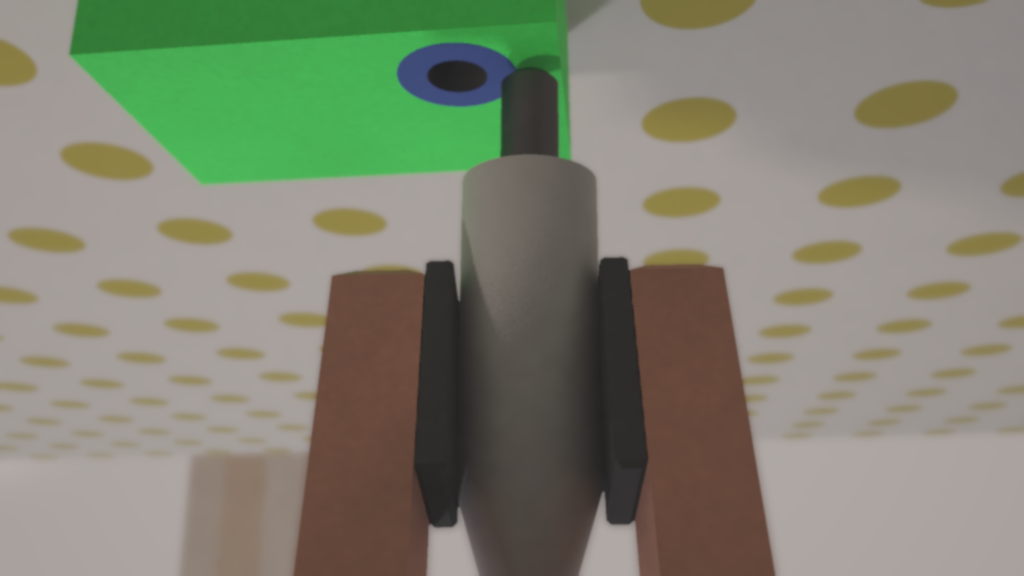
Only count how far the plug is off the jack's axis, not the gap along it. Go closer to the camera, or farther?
Farther.
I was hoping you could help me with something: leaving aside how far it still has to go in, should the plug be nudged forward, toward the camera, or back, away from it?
back
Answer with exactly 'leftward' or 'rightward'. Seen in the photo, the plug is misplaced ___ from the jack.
rightward
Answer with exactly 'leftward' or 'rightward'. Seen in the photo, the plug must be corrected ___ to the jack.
leftward
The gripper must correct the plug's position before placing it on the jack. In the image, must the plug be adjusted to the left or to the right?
To the left
